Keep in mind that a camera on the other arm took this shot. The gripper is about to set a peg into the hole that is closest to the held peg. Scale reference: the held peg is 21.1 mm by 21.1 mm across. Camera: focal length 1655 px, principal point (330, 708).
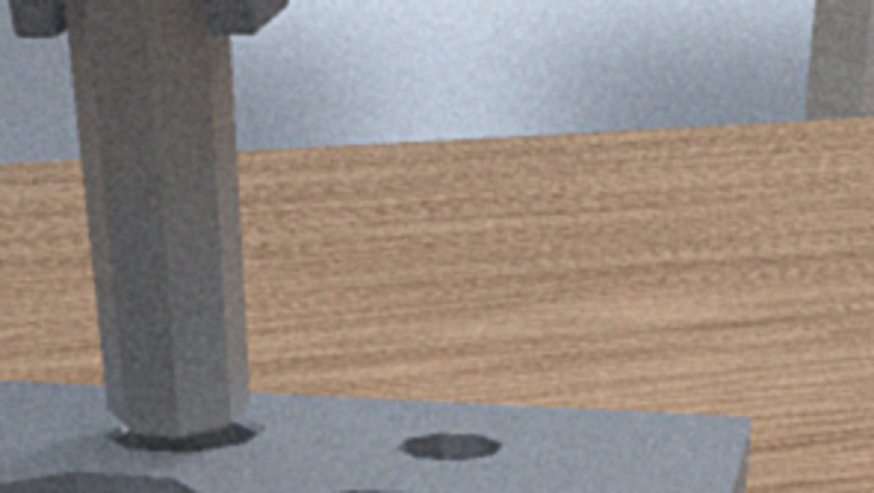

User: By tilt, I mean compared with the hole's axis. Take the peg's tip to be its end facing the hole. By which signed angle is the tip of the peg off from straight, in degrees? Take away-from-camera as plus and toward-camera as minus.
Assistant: +10°
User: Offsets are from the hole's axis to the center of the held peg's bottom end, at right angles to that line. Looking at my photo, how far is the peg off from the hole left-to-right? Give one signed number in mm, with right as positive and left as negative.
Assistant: -1 mm
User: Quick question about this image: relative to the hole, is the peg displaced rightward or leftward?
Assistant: It's displaced leftward.
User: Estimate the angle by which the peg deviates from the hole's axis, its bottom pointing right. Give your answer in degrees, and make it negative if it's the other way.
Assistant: 1
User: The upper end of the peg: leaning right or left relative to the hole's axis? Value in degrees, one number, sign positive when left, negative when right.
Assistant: 1
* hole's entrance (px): (185, 431)
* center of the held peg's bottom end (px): (179, 412)
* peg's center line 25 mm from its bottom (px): (167, 259)
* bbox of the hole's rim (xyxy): [114, 414, 256, 450]
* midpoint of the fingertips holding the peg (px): (152, 22)
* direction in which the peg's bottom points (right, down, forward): [0.02, 0.83, 0.56]
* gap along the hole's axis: 3 mm
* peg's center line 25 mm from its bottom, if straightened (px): (169, 251)
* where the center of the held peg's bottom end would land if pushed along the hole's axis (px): (180, 433)
